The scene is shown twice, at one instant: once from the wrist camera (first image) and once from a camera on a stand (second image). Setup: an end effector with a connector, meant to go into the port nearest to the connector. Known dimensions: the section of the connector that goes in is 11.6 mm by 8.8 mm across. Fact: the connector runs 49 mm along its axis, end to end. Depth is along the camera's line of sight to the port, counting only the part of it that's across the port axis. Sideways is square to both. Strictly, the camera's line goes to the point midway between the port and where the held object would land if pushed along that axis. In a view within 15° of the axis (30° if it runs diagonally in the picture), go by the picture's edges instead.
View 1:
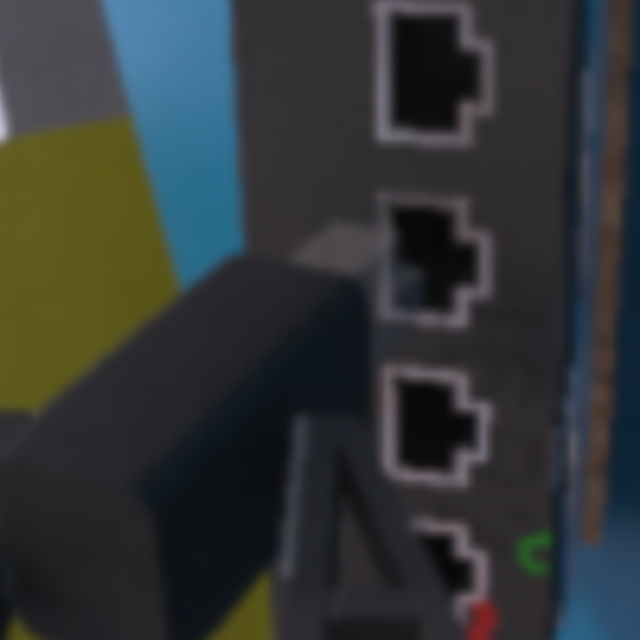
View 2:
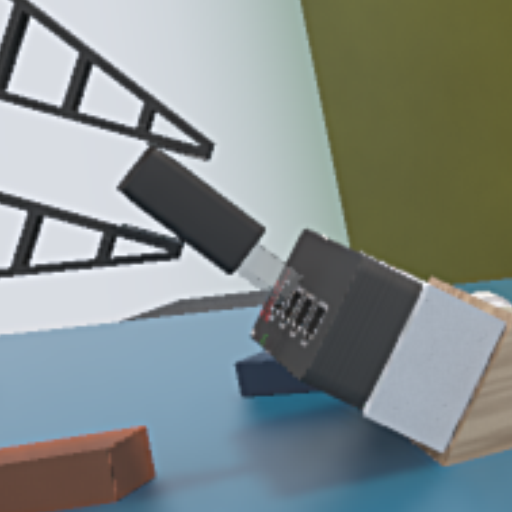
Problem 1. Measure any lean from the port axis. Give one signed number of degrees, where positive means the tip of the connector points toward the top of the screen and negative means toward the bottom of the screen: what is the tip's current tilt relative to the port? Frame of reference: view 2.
-11

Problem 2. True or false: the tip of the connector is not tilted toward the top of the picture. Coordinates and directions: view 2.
True

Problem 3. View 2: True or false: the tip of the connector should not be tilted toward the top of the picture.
False

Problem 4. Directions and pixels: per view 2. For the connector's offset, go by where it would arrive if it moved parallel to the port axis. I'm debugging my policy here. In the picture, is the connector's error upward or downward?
Upward

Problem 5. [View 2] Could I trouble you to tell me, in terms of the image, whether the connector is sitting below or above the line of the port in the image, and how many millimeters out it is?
Above, 4.3 mm

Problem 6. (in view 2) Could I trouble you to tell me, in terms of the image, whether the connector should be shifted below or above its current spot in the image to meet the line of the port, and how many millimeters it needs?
Below, 4.3 mm
